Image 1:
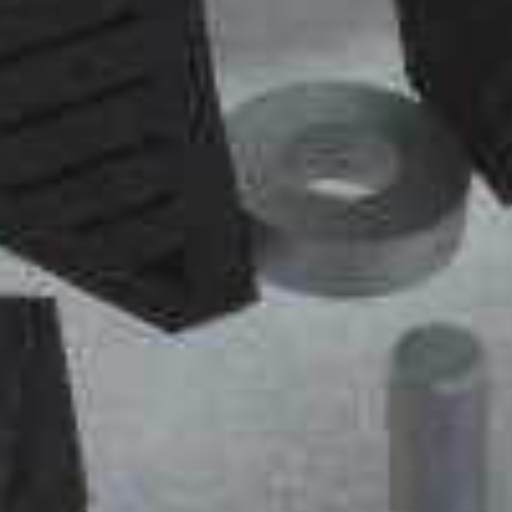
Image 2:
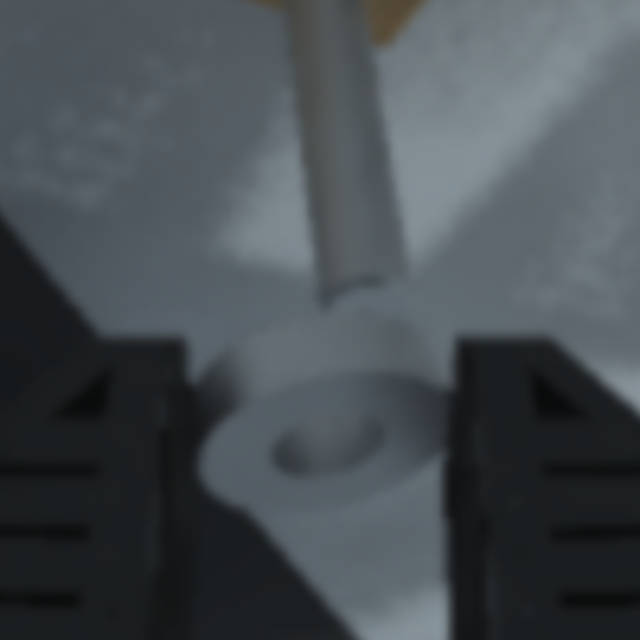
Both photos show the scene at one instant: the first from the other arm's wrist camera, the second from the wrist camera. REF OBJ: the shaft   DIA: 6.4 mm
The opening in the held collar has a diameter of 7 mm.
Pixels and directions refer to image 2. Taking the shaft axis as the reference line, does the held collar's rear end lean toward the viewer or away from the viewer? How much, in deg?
Away, 3°
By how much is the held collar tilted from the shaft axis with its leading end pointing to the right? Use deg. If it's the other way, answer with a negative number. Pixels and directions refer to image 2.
-6
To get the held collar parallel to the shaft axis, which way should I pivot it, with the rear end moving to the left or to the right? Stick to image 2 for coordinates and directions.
Left
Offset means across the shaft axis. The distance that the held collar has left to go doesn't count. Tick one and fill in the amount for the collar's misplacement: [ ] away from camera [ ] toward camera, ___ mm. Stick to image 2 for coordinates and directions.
Toward camera, 5.1 mm
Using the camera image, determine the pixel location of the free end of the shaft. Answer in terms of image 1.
(437, 352)
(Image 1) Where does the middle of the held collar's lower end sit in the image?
(335, 216)
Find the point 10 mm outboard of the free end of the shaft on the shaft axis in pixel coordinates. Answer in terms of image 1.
(435, 228)
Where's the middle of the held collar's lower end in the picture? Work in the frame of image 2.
(313, 384)
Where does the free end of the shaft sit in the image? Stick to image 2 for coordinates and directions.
(368, 312)
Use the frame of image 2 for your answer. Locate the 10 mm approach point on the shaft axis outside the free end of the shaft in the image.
(386, 436)
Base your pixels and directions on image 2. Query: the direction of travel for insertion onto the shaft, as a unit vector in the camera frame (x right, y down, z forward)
[-0.10, -0.74, 0.67]
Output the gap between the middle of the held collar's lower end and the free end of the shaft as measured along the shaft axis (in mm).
8.9 mm
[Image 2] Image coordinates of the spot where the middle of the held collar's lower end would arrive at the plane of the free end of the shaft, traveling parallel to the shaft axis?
(300, 272)
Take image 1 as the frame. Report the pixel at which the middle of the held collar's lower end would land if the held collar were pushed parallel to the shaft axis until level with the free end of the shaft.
(340, 326)
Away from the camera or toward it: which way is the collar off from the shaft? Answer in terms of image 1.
away
